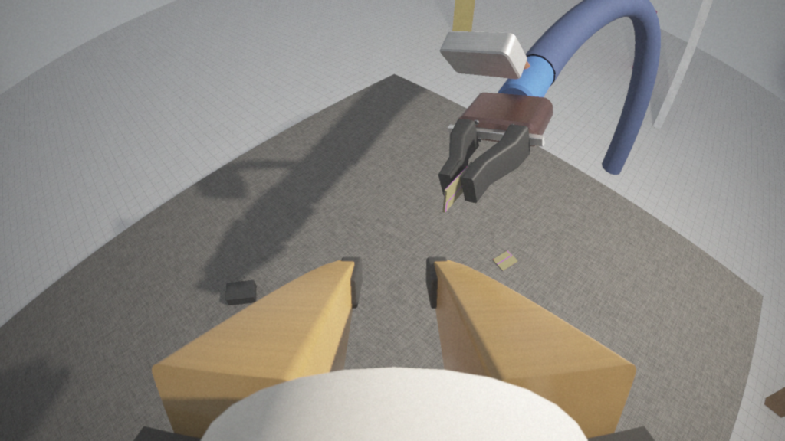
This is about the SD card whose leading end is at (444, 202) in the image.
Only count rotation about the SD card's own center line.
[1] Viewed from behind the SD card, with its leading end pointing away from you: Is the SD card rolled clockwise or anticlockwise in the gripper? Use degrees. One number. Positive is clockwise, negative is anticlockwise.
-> -17

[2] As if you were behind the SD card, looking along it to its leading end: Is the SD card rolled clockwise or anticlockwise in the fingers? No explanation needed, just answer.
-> Anticlockwise

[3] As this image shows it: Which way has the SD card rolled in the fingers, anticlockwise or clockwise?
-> Clockwise
